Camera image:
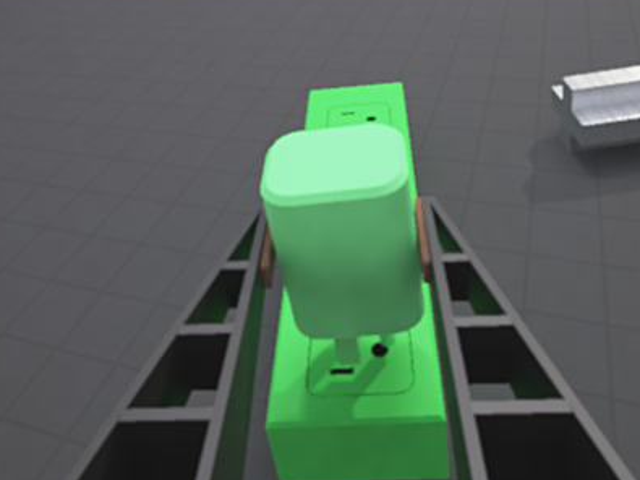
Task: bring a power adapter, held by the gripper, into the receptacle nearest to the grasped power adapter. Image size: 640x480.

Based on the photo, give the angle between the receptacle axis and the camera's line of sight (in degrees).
38.2°
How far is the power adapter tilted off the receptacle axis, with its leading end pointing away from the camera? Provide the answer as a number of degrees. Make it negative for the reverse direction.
-0.4
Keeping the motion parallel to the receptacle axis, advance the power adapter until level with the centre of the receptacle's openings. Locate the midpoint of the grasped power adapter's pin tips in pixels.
(369, 349)
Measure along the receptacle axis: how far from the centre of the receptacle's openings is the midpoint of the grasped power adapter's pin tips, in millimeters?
3 mm
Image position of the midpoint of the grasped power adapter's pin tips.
(368, 342)
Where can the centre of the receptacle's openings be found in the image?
(359, 350)
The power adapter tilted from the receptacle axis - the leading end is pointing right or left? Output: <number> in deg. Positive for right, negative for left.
1.6
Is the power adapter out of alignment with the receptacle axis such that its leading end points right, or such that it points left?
Right
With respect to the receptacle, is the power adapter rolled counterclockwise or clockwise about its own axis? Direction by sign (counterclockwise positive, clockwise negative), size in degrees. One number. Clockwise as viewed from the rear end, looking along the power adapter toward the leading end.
0.7
